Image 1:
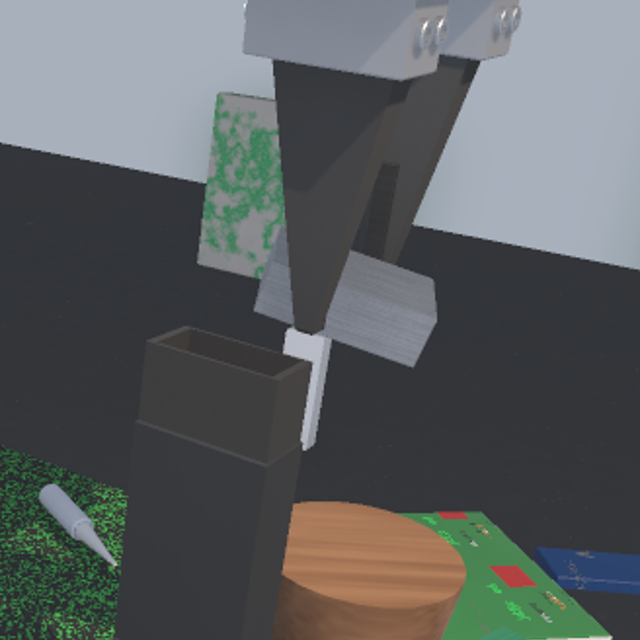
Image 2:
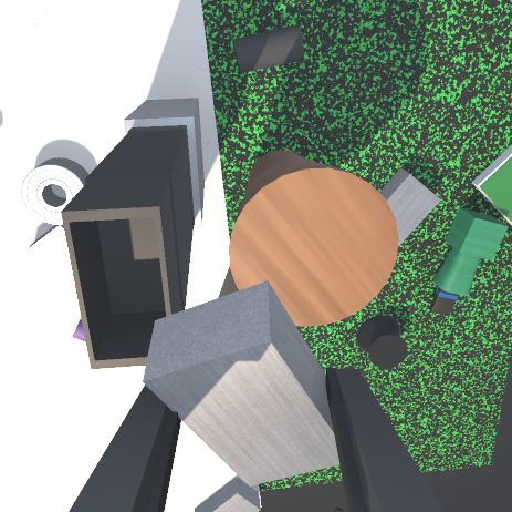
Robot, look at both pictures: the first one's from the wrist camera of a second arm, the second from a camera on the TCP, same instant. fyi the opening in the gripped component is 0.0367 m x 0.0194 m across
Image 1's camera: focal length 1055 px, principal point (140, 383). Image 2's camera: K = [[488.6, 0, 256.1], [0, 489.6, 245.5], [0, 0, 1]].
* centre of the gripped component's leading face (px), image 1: (334, 318)
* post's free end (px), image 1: (229, 351)
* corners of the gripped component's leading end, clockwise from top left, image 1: (262, 272), (410, 325), (412, 368), (253, 311)
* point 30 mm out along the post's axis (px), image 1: (245, 227)
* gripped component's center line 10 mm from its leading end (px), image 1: (350, 284)
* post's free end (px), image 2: (123, 293)
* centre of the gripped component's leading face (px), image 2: (257, 363)
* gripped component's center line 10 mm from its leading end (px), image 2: (257, 406)
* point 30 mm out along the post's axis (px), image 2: (88, 391)
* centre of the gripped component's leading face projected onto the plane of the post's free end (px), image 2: (254, 345)
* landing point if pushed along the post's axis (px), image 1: (330, 343)
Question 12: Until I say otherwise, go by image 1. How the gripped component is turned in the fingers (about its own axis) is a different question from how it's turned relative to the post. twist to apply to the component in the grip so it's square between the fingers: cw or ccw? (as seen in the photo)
cw
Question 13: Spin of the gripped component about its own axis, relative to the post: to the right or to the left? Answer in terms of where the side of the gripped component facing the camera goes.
right
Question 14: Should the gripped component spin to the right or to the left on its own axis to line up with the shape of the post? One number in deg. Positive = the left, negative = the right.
24
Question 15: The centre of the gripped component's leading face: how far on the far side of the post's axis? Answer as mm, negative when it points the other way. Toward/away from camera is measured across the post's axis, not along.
17.9
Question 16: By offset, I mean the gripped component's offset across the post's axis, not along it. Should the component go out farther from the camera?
No
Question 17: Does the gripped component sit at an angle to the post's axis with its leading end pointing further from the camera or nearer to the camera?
further
